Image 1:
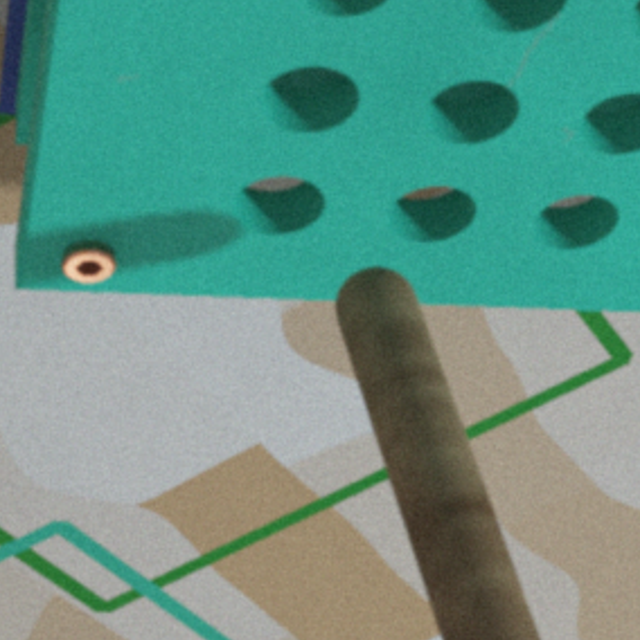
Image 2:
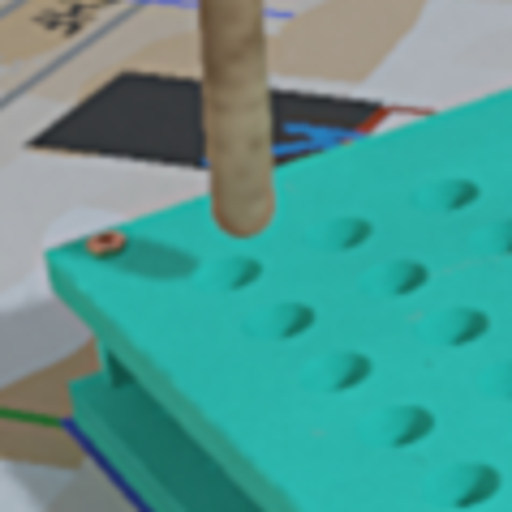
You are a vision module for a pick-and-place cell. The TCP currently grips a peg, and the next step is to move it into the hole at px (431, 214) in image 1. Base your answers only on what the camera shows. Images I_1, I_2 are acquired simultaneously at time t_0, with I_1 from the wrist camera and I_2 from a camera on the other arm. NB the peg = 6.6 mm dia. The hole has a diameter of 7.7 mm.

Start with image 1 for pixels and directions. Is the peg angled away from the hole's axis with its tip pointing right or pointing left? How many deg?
left, 9°

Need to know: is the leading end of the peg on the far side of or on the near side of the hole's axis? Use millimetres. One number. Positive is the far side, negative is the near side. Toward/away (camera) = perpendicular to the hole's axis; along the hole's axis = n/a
-3

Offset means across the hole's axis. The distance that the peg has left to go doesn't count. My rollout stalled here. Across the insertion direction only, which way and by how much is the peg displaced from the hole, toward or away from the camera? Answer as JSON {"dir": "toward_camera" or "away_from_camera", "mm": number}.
{"dir": "toward_camera", "mm": 3}
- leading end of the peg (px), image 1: [365, 276]
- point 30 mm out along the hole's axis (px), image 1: [484, 525]
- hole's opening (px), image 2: [278, 321]
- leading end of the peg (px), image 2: [244, 233]
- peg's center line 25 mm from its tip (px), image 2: [231, 21]
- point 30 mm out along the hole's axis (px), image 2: [233, 51]
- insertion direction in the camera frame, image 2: [0.14, 0.96, 0.25]
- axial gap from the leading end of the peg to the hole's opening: 7 mm
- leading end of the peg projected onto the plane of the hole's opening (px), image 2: [255, 295]
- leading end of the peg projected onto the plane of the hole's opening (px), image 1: [356, 207]

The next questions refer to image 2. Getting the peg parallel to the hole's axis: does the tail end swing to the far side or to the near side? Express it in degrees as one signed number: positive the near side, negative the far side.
-7
